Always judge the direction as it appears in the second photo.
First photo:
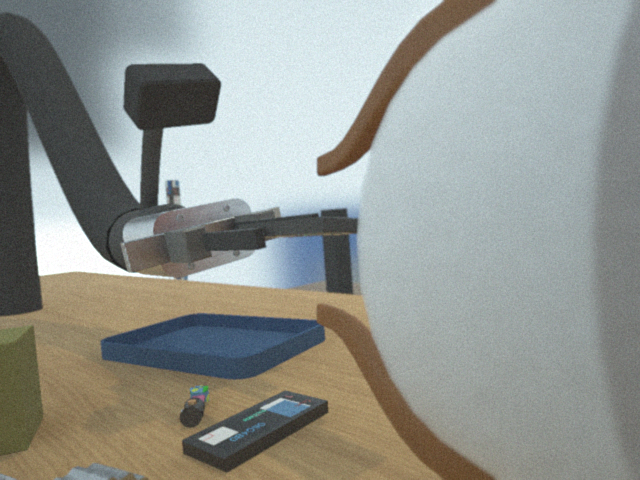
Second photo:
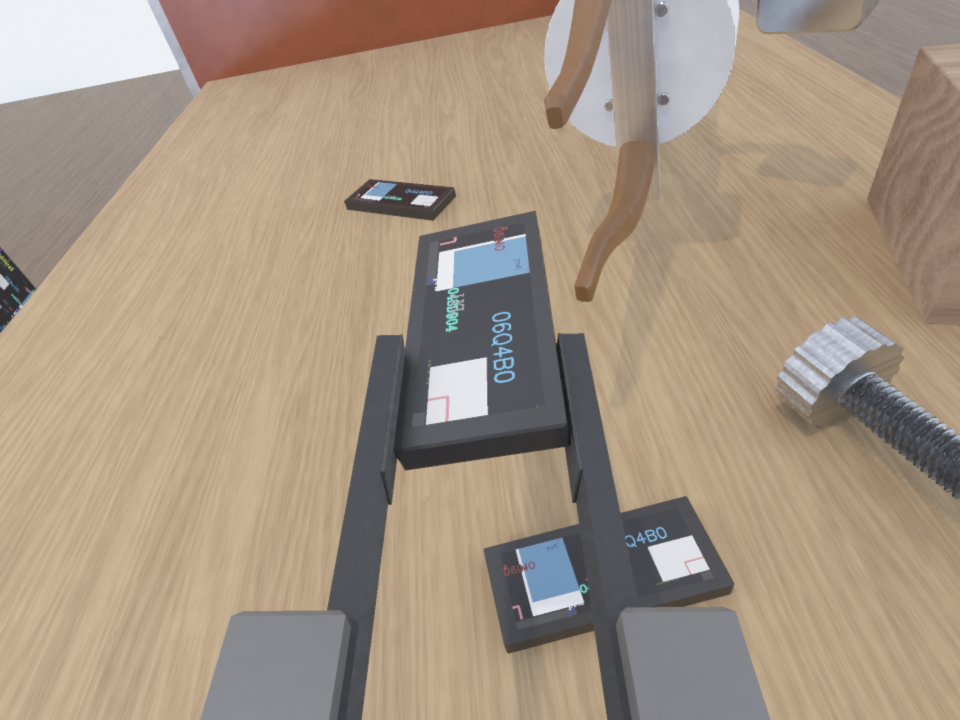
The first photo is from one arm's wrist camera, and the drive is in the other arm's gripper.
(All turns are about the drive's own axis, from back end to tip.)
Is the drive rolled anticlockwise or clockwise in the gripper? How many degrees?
anticlockwise, 13°
